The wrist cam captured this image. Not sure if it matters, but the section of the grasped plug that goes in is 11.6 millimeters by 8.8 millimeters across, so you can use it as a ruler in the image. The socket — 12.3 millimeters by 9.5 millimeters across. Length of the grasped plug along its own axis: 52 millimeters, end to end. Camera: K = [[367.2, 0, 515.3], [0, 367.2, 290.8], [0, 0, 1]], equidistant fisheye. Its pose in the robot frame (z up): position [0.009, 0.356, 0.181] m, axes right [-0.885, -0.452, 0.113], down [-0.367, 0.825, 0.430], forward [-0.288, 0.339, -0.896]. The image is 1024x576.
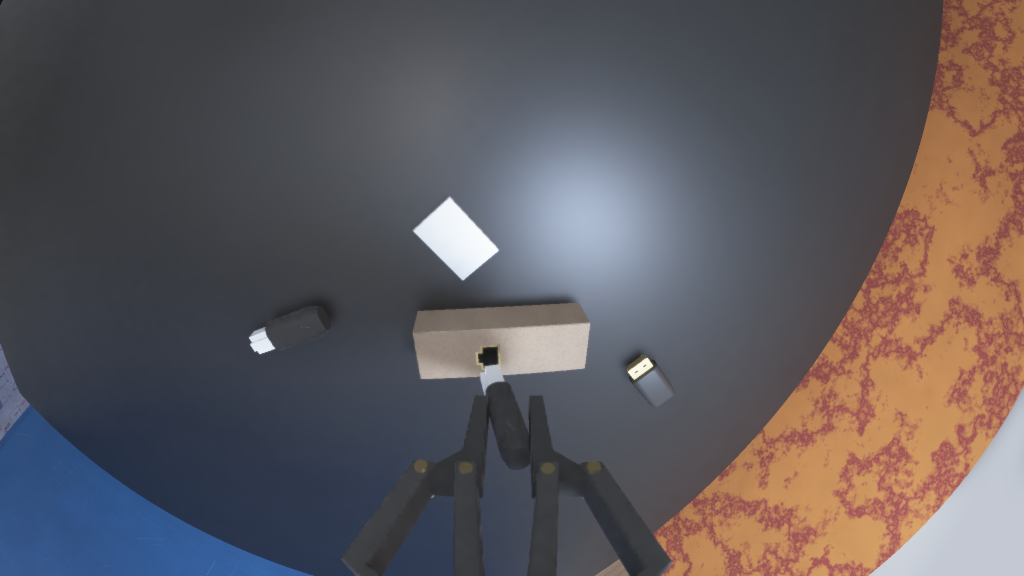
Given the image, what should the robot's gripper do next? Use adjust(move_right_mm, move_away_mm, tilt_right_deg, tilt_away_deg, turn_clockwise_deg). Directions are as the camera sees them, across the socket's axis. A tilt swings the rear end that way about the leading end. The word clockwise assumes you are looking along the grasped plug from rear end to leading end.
adjust(0.1, -5.2, -7, 0, 0)
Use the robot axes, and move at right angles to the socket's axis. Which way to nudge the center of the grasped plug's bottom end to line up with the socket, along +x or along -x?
+x
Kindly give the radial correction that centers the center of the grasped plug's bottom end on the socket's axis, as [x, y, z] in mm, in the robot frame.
[2.5, -4.6, 0.0]
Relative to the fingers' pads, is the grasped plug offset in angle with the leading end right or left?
left
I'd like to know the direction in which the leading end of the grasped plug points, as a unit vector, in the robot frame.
[0.11, 0.06, -0.99]
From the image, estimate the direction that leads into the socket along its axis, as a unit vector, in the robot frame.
[0.00, 0.00, -1.00]
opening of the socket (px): (490, 357)
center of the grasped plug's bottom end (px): (492, 374)
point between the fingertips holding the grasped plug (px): (508, 404)
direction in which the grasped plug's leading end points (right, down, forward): [-0.24, -0.42, 0.88]
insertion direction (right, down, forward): [-0.11, -0.43, 0.90]
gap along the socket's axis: 6.7 mm
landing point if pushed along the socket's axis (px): (491, 366)
